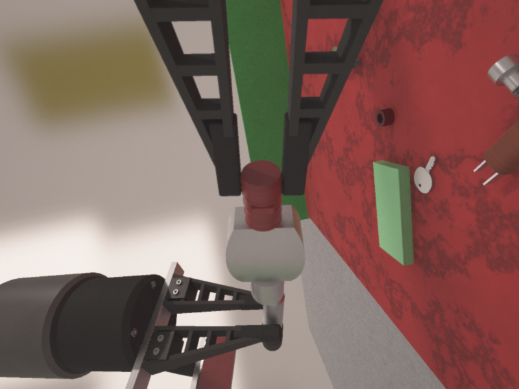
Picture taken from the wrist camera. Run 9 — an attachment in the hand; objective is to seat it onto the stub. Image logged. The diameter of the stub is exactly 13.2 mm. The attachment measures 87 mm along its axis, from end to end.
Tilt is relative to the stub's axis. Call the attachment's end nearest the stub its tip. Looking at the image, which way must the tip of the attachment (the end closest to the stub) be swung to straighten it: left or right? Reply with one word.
left

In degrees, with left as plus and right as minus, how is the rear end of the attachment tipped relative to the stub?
+2°

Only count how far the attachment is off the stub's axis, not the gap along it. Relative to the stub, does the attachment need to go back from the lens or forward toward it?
Back from the lens, 2.8 mm.

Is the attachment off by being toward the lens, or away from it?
Toward the lens, 2.8 mm.

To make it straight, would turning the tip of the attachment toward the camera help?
Yes

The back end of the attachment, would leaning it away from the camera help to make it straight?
Yes

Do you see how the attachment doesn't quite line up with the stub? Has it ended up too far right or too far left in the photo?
It's ended up too far left.
